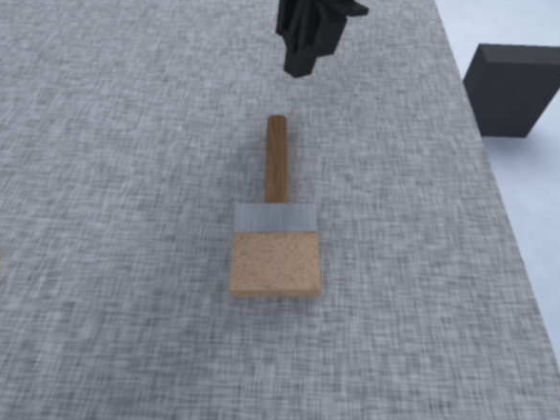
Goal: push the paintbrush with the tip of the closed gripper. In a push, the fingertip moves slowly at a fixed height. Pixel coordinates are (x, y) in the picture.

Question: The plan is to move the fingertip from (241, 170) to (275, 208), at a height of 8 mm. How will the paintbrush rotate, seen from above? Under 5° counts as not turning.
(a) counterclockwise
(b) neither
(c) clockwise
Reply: c
